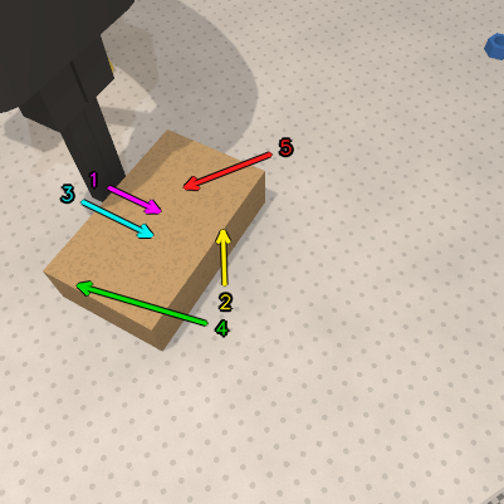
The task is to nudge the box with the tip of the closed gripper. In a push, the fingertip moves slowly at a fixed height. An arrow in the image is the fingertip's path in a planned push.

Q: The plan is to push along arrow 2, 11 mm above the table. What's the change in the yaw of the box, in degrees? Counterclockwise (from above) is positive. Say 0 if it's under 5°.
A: 12
